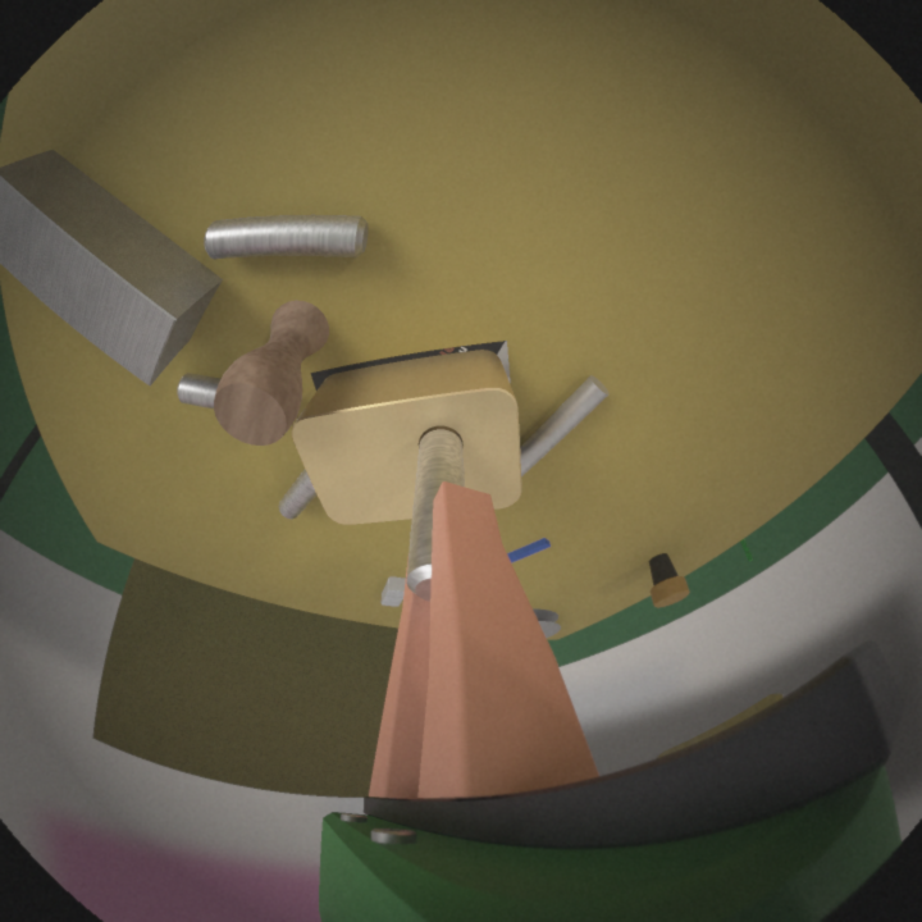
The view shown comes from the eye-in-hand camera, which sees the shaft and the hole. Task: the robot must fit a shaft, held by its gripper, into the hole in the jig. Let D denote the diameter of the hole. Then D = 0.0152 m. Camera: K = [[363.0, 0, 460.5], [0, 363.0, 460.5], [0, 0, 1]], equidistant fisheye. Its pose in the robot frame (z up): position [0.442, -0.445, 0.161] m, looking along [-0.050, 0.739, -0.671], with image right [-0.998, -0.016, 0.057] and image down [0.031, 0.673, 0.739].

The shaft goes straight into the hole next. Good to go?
Yes. It's lined up and straight, so push it straight in.
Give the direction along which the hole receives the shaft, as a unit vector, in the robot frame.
[-0.03, 0.21, -0.98]
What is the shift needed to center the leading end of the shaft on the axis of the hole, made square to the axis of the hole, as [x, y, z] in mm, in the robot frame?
[0.1, 0.3, 0.1]
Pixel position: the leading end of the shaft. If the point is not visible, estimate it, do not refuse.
[441, 444]
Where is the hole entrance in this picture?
[440, 445]
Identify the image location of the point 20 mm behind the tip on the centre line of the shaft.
[440, 482]
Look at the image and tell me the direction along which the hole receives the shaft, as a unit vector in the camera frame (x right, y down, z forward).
[-0.03, -0.58, 0.81]
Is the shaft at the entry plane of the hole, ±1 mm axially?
yes
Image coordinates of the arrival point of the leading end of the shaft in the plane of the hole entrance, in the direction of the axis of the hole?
[441, 444]
